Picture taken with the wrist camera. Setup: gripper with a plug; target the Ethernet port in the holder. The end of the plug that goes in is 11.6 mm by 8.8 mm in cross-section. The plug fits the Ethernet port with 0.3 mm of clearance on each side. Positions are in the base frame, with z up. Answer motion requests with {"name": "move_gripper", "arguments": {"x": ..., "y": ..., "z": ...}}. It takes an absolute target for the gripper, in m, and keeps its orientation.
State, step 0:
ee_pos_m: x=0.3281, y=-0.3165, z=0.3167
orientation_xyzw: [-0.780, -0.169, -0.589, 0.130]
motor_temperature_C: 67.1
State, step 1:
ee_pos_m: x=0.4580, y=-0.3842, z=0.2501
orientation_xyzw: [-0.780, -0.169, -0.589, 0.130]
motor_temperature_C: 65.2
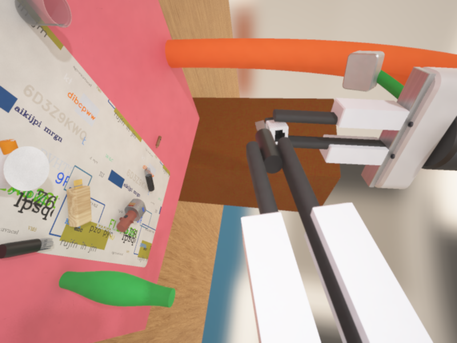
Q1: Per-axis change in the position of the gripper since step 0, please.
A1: x=0.1299, y=-0.0677, z=-0.0666
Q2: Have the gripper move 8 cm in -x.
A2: {"name": "move_gripper", "arguments": {"x": 0.3780, "y": -0.3842, "z": 0.2501}}
